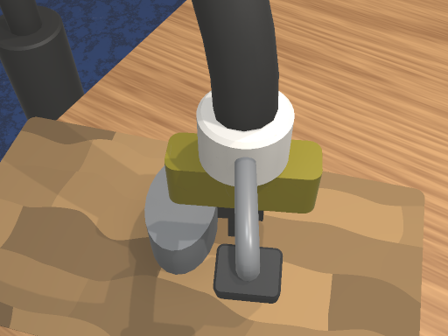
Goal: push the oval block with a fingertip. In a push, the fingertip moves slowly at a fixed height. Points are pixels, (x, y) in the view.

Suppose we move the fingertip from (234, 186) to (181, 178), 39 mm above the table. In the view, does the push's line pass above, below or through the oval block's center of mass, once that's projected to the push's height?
Above it

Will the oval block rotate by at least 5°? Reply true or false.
true
